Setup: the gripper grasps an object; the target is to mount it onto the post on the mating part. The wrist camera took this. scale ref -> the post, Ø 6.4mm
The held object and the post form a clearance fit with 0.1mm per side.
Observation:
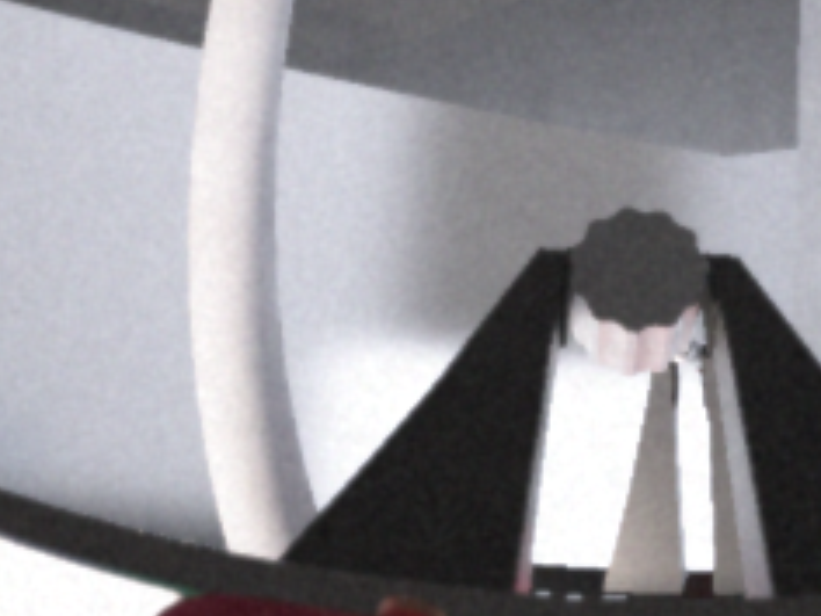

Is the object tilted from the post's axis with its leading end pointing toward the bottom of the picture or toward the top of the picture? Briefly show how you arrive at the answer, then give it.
Leading end at (633,318)
10 mm back along its center line: (636,293)
If it were straight, that would be at (621,312)
The difference has a component of 19.2 px toward the top of the picture
At about 6.87 px/mm, that's 19.2 / 6.87 = 2.8 mm
Its back end leans asin(2.8 / 10) = 16° that way, so its leading end points toward the bottom of the picture
=> down
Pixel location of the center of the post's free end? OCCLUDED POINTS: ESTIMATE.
(681,348)
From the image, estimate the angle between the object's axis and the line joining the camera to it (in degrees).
22
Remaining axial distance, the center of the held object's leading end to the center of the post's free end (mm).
Unclear from nearly end-on: probably 66 to 87 mm. A side view would settle it.
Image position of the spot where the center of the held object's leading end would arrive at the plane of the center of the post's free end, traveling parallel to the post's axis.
(689,347)
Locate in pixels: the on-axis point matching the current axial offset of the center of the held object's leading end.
(621,319)
